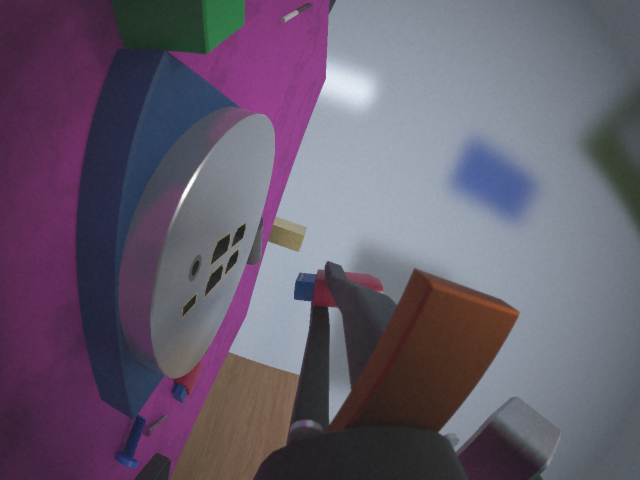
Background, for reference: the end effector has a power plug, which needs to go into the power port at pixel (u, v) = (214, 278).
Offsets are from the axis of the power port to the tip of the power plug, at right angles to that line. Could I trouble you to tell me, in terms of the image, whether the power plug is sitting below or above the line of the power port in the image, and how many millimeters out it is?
Above, 12.2 mm
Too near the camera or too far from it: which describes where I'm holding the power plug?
Too far from it.
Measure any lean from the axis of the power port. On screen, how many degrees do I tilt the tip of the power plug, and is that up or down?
12°, up
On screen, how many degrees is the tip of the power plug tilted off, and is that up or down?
12°, down
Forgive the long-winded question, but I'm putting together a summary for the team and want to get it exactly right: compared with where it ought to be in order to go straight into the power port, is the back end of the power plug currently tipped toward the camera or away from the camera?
Toward
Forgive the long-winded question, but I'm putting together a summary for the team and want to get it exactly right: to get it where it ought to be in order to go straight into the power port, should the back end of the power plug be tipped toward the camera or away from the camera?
Away
